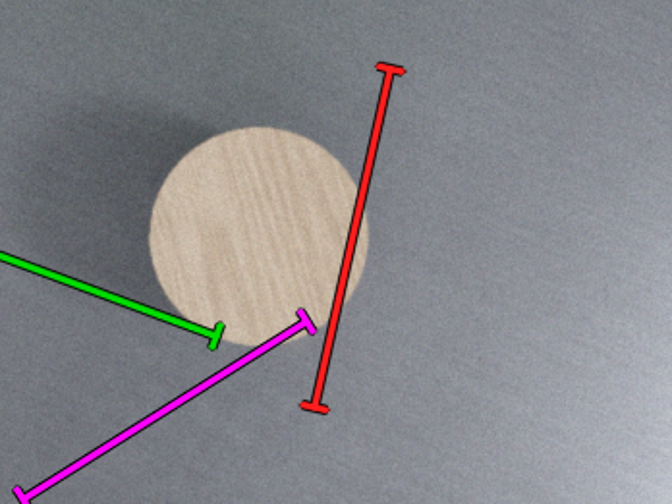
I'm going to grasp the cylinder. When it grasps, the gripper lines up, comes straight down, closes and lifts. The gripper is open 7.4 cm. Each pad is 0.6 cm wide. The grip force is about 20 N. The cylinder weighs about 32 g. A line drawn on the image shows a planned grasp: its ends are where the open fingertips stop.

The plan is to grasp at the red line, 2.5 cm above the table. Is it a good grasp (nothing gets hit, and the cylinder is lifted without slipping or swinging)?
No
